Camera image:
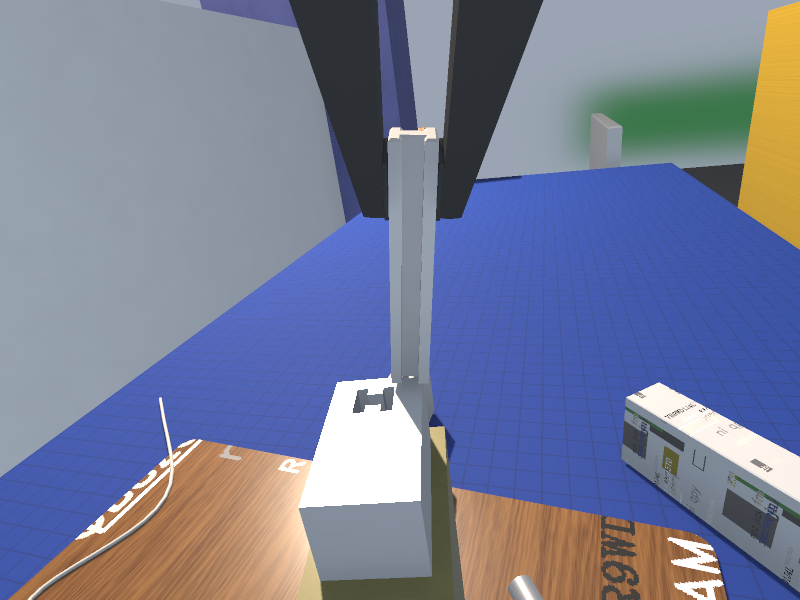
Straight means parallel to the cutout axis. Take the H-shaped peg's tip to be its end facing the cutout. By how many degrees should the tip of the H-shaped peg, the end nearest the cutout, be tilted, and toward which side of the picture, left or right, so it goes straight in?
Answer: 6° to the right
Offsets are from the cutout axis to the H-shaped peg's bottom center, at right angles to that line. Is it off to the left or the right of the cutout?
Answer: right
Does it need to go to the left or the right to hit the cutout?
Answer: left
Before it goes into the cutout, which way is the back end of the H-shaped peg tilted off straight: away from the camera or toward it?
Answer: The back end is tilted 11° toward the camera.
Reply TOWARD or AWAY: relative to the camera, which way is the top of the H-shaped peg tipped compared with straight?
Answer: TOWARD
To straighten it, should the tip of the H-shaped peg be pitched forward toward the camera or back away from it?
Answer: The tip should be pitched forward toward the camera.
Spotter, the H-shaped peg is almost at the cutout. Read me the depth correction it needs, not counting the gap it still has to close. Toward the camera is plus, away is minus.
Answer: +9.6 mm
